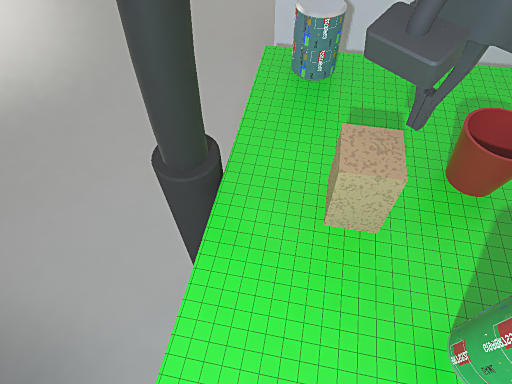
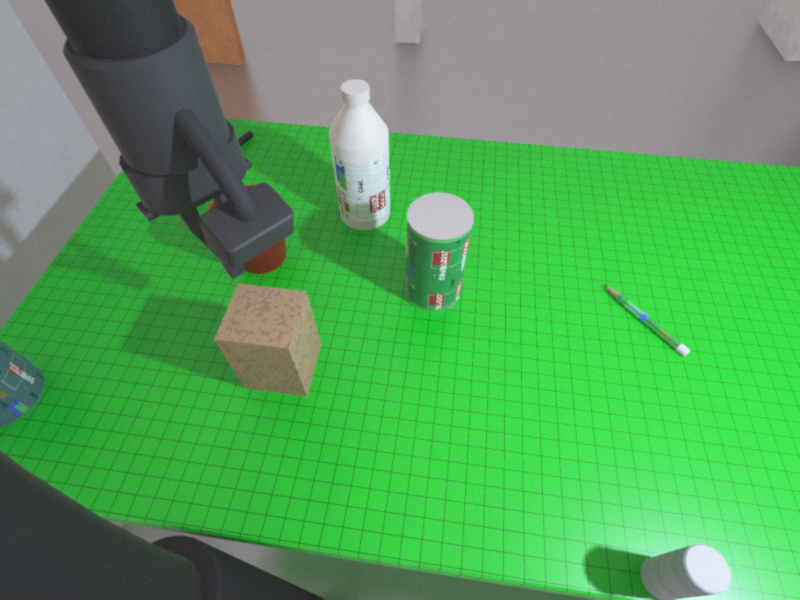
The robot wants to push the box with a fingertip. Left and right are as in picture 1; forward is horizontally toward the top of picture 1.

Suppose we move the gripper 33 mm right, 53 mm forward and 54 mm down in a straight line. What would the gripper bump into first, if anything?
Nothing
